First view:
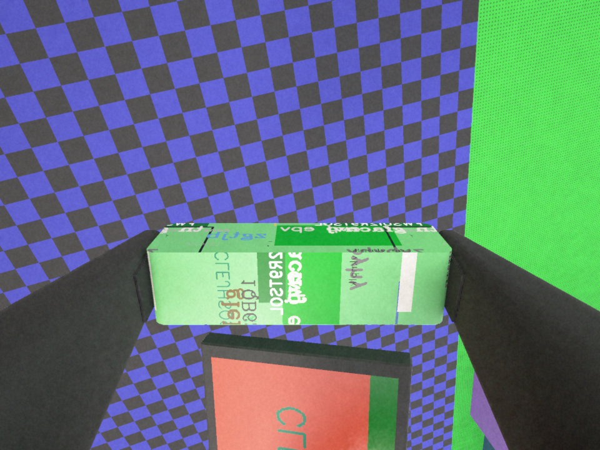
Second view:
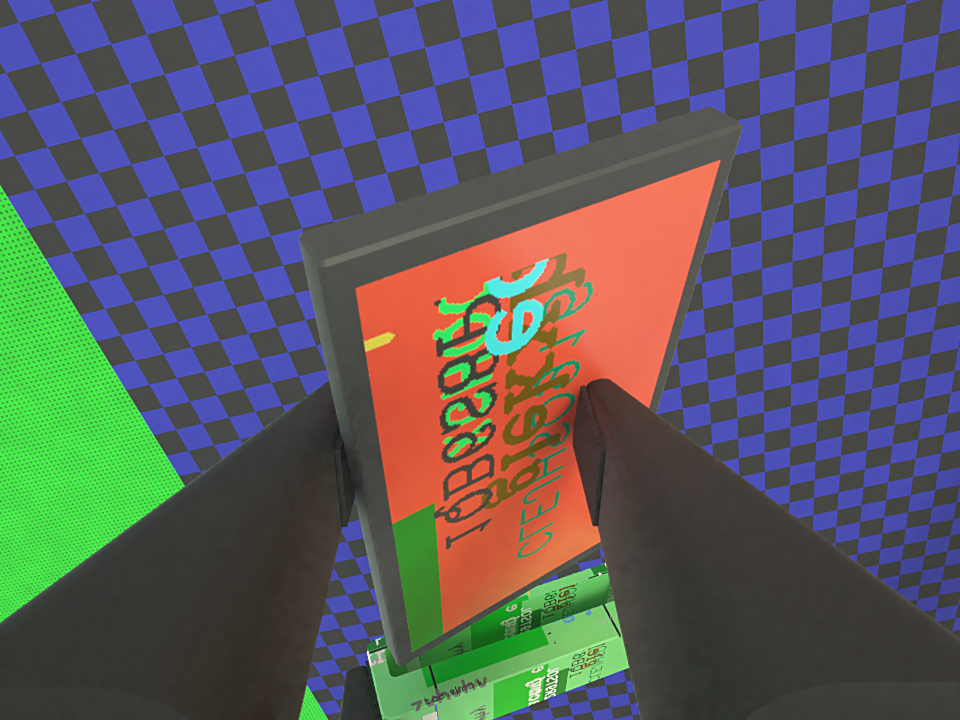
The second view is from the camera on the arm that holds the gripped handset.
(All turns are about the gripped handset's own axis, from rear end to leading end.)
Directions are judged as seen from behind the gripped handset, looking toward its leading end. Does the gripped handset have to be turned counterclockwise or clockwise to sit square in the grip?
Clockwise
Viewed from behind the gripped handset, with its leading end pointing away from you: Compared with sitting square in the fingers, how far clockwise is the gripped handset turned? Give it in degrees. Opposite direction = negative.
-31
